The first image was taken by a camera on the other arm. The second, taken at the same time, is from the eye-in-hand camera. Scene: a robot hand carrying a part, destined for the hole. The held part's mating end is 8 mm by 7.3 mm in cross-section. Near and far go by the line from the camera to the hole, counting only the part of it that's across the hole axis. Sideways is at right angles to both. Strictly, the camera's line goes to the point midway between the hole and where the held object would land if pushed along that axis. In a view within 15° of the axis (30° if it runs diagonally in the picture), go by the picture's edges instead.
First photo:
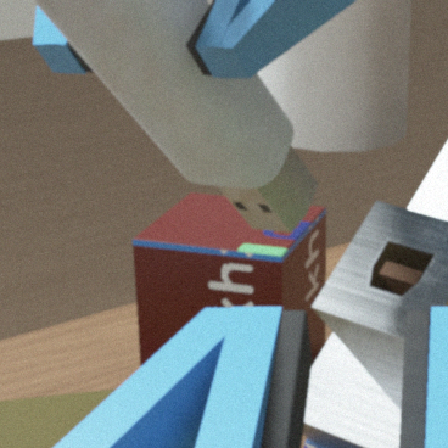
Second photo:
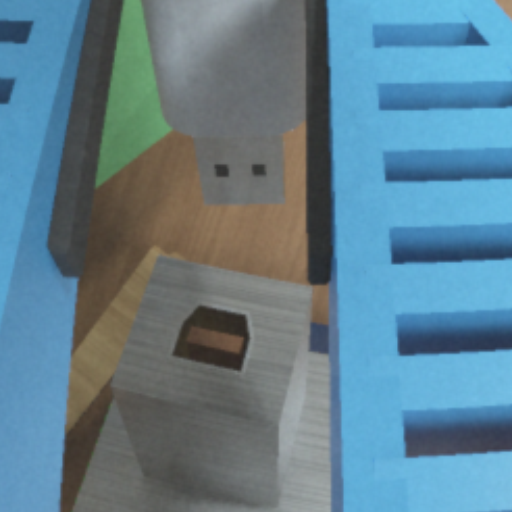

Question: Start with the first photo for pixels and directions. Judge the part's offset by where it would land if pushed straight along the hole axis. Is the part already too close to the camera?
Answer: Yes

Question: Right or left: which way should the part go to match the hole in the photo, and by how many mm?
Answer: Right, 7.3 mm

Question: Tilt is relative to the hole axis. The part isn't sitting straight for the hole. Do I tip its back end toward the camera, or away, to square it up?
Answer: Away

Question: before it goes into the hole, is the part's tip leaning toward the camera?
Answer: no

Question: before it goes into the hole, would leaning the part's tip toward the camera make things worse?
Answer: no

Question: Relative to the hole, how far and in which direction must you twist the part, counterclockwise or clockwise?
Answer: Twist it 12° clockwise.

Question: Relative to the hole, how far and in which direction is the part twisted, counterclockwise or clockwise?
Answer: It's twisted 12° counterclockwise.
